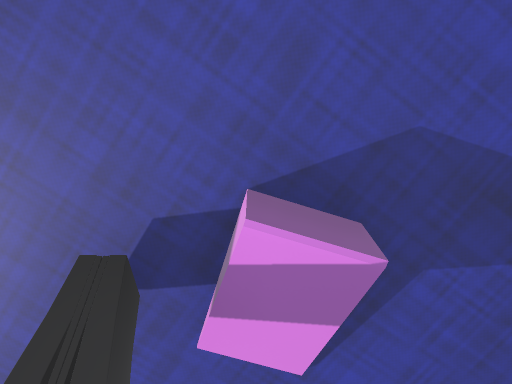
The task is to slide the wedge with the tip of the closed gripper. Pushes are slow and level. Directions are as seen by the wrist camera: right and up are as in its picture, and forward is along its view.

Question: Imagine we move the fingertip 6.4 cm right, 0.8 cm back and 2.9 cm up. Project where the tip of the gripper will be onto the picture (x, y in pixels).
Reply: [326, 181]

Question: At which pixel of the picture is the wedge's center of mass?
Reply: [285, 279]

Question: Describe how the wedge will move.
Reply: It slides, and turns clockwise by about 35° (seen from above).
